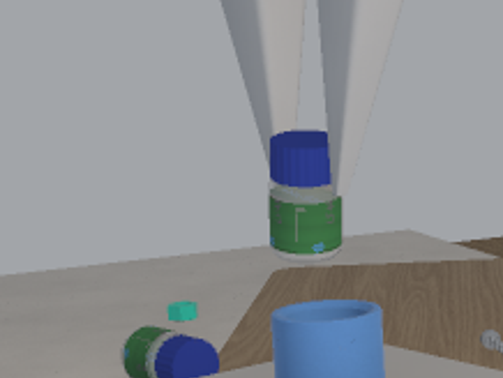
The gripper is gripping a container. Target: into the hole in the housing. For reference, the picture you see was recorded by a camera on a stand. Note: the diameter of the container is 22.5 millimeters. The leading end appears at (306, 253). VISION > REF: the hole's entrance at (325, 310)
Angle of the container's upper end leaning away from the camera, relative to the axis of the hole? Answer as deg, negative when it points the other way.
-10
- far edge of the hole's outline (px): (325, 302)
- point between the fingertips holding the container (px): (311, 196)
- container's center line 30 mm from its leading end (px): (305, 161)
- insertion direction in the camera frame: [0.05, 0.97, 0.23]
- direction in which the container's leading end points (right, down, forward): [-0.02, 0.92, 0.40]
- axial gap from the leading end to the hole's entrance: 19.3 mm
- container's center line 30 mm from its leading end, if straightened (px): (300, 157)
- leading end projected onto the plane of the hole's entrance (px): (310, 313)
